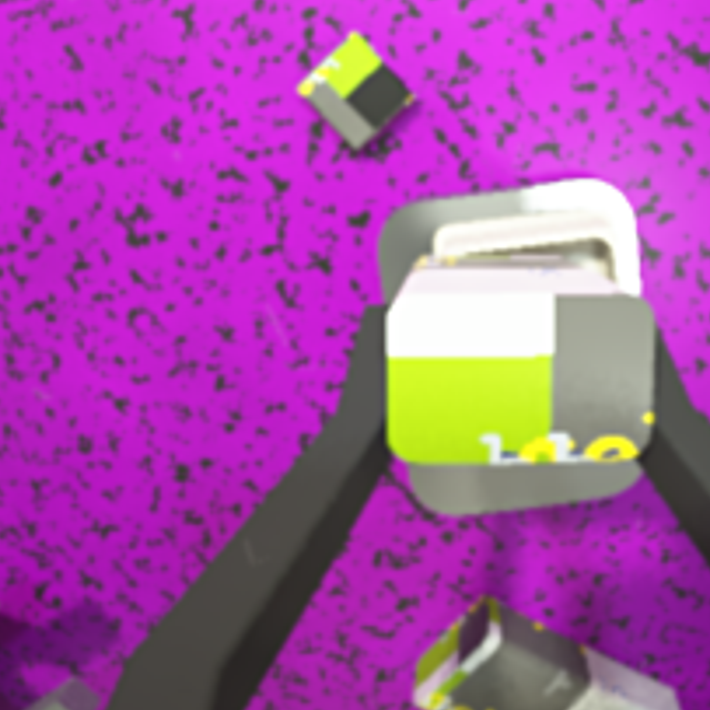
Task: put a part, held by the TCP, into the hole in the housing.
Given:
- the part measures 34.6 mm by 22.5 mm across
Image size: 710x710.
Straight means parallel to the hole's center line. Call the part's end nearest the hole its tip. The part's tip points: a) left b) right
a
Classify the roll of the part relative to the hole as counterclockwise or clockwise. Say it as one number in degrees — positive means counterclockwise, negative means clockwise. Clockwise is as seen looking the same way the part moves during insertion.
-7.0
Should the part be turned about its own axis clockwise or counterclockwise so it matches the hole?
Counterclockwise
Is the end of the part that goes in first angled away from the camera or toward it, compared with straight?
away
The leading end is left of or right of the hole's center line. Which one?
Left
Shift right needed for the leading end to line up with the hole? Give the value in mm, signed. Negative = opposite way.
10
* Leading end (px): (492, 307)
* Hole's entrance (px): (536, 297)
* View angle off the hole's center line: 16.8°
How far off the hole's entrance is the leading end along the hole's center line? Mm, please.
Unclear from this far: about 0 to 10 mm. A closer look would help.
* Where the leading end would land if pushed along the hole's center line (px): (491, 302)
